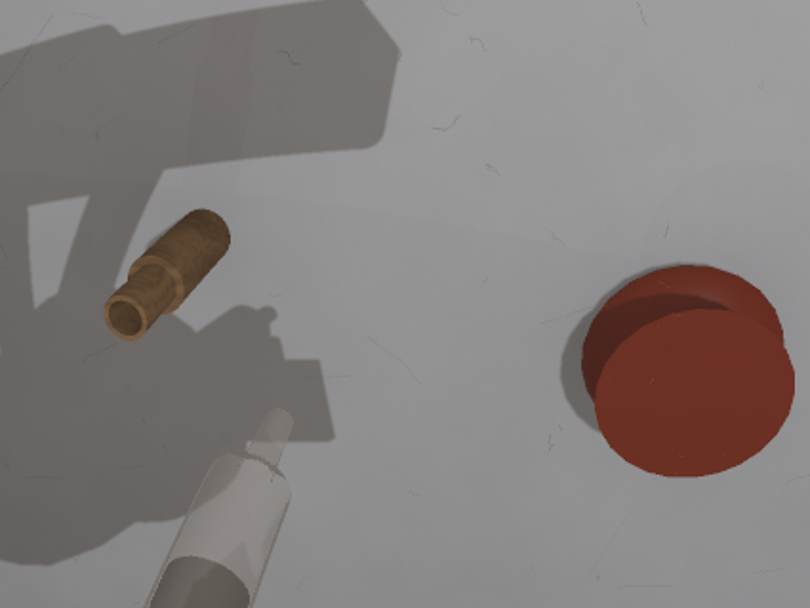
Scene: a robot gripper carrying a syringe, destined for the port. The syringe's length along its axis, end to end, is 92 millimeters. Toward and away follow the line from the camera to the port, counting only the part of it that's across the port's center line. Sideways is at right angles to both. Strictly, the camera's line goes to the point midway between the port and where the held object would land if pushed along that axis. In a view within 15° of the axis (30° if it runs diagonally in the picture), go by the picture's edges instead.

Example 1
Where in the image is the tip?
[280, 419]
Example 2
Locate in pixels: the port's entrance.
[125, 318]
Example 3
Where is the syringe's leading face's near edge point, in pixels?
[287, 411]
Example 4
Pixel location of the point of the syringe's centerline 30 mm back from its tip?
[222, 548]
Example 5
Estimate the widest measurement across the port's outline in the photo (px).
39 px
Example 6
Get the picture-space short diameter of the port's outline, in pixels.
29 px
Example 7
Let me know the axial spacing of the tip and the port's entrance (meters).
0.0255 m
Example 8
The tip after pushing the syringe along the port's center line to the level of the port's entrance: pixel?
[318, 342]
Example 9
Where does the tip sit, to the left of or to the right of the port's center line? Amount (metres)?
right, 0.0355 m
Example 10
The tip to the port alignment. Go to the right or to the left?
left
